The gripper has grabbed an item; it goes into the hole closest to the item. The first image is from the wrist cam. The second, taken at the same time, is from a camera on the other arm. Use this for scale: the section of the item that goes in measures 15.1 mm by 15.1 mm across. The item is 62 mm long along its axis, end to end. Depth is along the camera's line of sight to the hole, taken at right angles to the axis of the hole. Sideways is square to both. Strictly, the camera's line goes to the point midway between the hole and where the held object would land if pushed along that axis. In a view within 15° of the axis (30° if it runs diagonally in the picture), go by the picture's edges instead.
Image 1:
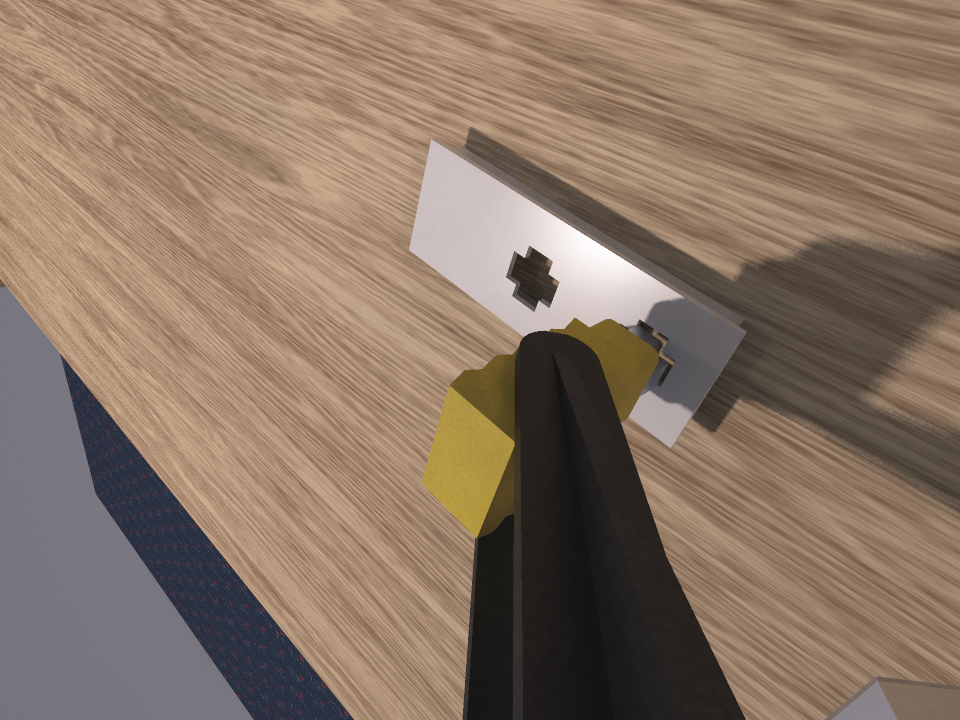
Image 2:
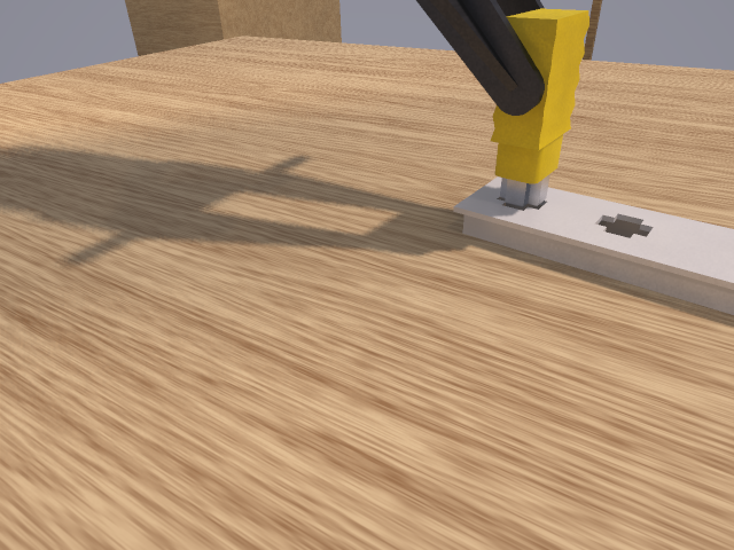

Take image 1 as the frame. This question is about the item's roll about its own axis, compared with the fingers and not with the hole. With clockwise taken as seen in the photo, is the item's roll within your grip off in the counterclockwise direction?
No
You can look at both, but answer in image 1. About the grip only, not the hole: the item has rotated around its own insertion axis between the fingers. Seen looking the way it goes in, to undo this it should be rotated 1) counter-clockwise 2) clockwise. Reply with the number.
1
